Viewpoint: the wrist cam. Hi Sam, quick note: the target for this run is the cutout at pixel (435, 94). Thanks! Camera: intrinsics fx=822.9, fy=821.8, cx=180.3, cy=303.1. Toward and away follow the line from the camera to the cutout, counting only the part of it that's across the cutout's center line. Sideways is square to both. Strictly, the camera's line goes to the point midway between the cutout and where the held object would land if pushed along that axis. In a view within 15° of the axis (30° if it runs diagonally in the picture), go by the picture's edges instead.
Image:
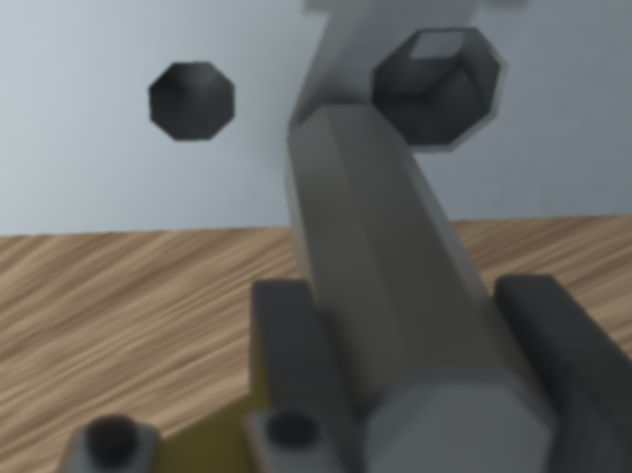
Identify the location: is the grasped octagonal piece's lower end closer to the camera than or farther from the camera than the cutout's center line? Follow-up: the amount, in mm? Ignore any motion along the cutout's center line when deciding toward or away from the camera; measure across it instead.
farther, 2.1 mm
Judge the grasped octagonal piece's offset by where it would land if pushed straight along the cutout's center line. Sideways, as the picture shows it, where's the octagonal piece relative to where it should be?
Too far left
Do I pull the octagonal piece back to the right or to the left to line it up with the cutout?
right
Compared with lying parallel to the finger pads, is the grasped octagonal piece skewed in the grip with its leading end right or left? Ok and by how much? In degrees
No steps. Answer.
right, 3°
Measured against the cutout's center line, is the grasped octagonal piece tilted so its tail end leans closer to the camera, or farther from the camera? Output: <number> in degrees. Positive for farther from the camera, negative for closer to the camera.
-10
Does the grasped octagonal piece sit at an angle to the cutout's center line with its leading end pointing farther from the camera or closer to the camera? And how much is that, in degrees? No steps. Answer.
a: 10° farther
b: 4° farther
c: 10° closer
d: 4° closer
a
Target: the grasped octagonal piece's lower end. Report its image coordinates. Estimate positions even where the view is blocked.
[342, 158]
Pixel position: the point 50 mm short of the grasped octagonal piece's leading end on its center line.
[388, 294]
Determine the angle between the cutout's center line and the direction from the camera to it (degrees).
31°
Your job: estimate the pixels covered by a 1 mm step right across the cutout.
6.0
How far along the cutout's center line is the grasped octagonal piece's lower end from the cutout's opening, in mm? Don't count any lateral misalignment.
3.5 mm
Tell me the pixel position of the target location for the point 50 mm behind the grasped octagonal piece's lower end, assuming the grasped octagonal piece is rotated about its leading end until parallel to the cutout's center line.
[400, 343]
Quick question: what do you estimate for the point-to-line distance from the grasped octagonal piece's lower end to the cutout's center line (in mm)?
19.4 mm
